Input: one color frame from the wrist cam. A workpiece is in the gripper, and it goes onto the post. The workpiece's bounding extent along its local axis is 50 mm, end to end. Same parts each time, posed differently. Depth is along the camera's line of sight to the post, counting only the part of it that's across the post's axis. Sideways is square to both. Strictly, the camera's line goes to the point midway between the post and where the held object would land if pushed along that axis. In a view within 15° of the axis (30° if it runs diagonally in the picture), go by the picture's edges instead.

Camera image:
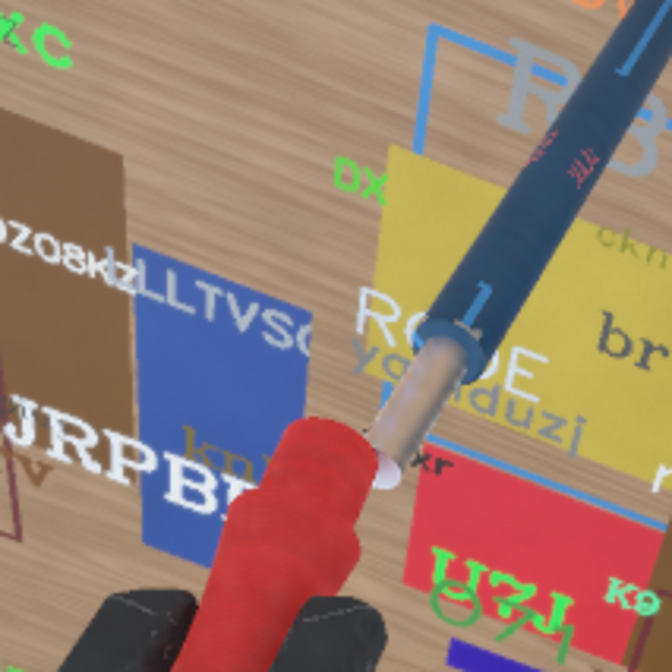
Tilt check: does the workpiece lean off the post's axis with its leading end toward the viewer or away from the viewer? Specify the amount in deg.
1° toward
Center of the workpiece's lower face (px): (331,451)
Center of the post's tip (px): (375,468)

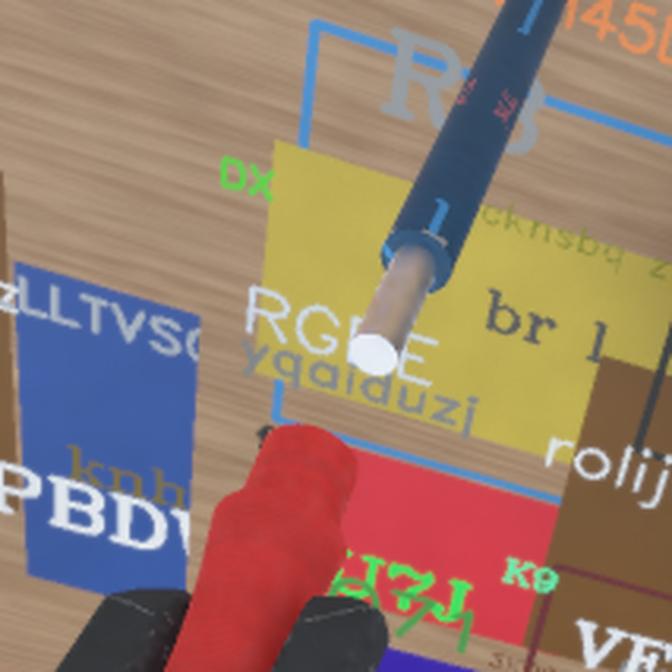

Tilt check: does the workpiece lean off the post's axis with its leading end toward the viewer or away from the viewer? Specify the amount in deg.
3° toward
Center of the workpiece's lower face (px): (311,459)
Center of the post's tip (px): (373,354)

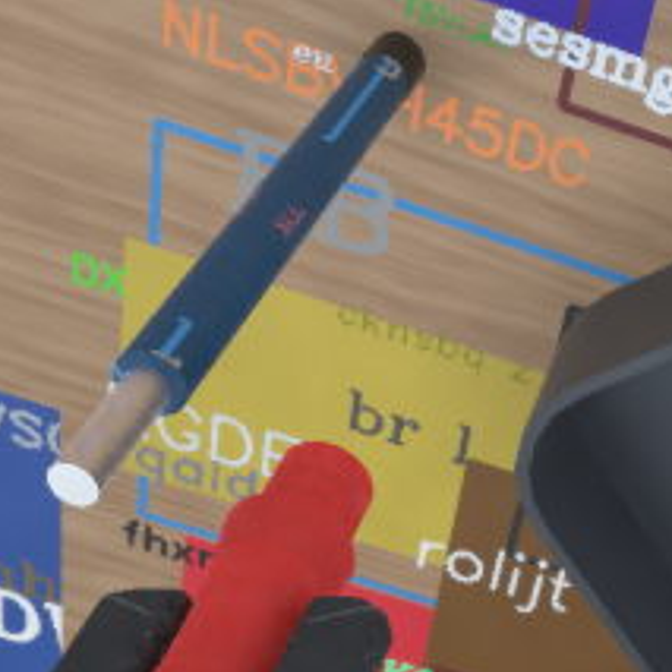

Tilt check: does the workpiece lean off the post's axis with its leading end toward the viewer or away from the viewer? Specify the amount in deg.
0°
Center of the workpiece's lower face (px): (327,479)
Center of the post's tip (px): (72,485)

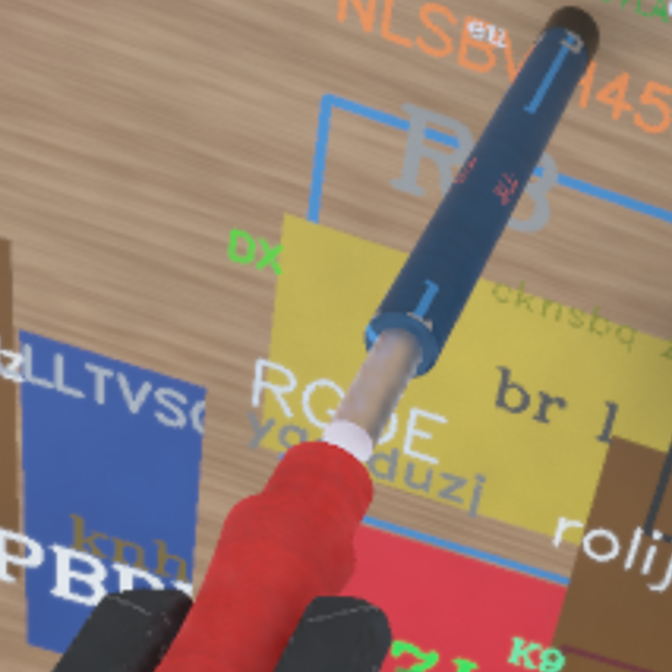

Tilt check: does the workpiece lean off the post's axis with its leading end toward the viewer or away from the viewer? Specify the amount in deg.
0°
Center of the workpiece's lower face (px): (327,479)
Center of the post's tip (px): (347,442)

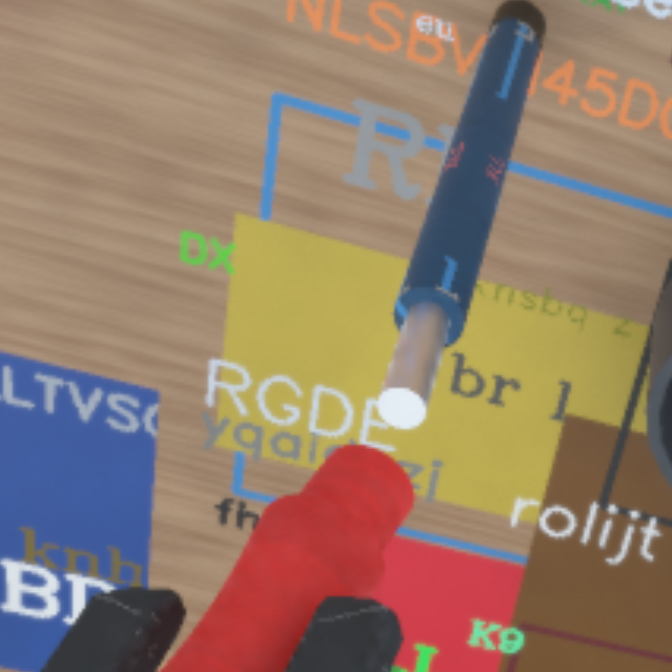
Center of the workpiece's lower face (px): (370,483)
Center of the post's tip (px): (401,408)

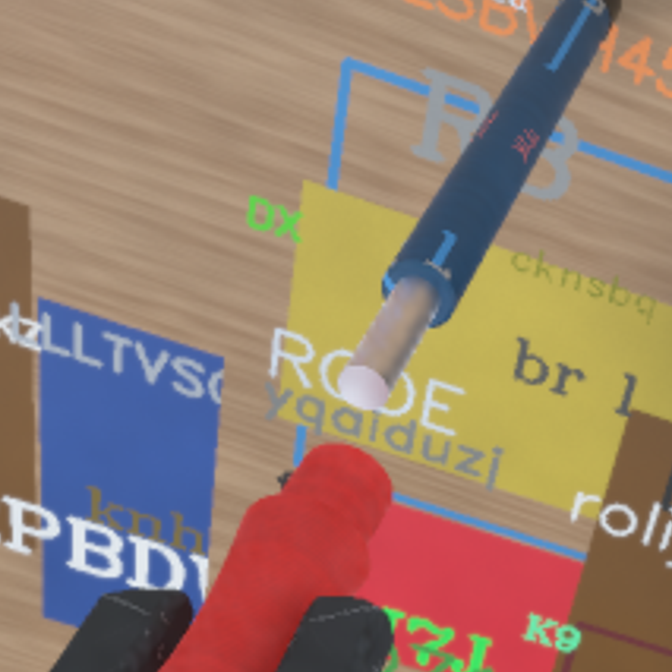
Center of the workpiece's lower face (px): (348,481)
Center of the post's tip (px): (363,388)

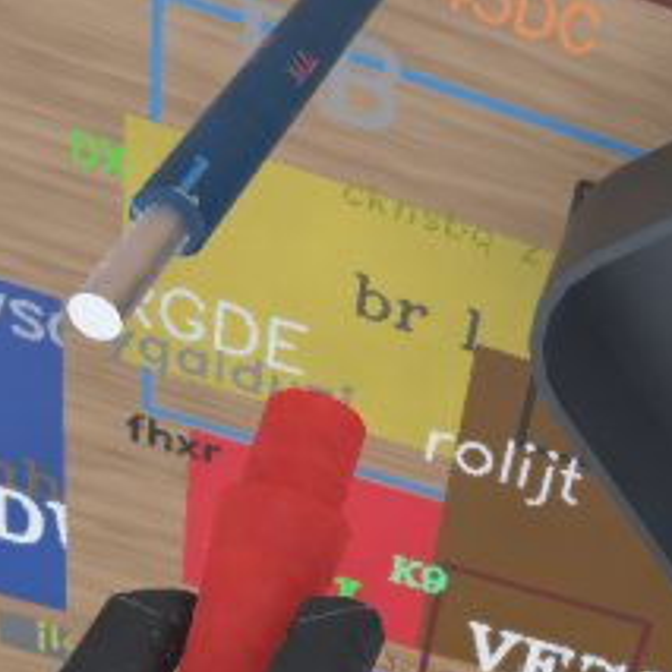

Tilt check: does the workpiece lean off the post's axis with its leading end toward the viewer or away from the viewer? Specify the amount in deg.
20° toward
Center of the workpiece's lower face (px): (317,415)
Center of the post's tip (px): (94,317)

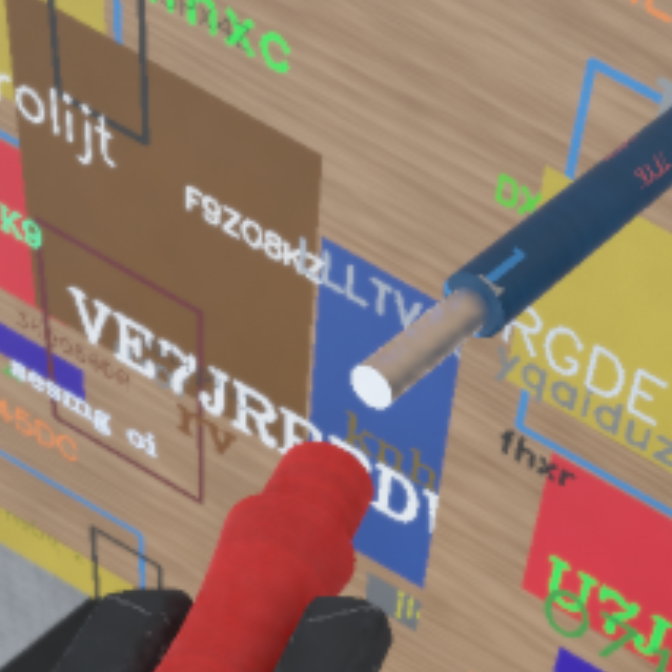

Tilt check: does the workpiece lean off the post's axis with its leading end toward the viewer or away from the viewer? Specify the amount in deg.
15° away
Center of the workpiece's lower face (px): (327,479)
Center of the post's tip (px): (371,387)
